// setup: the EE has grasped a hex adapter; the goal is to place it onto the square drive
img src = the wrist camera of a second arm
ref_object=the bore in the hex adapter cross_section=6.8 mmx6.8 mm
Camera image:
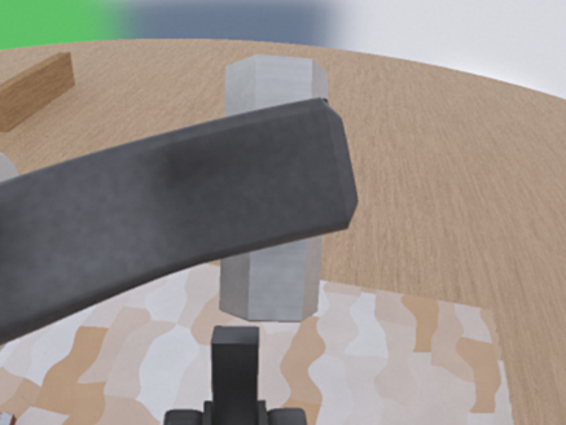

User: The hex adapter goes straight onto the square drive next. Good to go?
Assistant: No. Swing the hex adapter's rear end 7 deg toward the viewer, pivoting on its leading end. Turn it 6 deg clockwise, as seen from its rear end. Shift the hex adapter 0.004 m to the left. Then slide it straight on.
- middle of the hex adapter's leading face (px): (268, 312)
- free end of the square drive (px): (235, 334)
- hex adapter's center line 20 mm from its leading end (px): (275, 159)
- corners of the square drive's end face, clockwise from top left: (214, 325), (259, 326), (259, 344), (210, 343)
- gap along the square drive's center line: 0.003 m
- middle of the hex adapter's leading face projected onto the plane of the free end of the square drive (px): (268, 334)
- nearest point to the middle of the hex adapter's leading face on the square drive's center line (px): (235, 312)
